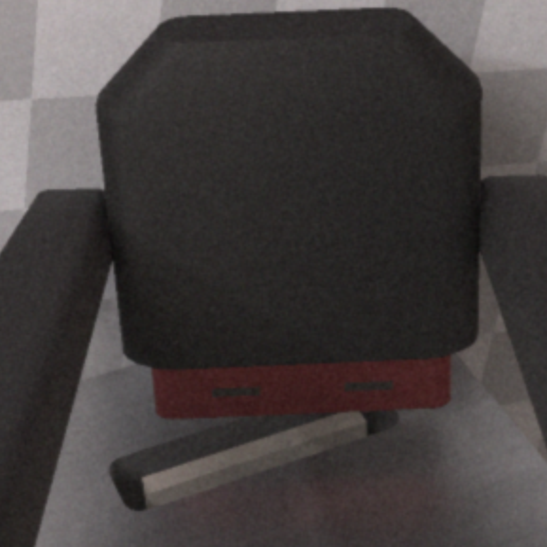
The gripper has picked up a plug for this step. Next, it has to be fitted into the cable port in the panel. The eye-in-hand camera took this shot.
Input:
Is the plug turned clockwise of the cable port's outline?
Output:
Yes.
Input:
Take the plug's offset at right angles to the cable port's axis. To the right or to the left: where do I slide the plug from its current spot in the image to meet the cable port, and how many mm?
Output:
To the left, 5 mm
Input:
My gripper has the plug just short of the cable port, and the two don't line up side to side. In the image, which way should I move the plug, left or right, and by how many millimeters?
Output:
Left, 5 mm
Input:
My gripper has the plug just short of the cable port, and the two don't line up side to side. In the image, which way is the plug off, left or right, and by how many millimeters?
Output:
Right, 5 mm
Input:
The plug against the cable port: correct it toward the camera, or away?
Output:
toward the camera
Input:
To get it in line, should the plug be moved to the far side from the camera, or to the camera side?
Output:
To the camera side, 2 mm.
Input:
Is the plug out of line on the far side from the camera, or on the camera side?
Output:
On the far side from the camera, 2 mm.
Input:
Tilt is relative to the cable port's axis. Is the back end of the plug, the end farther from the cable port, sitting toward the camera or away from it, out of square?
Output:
Away from it
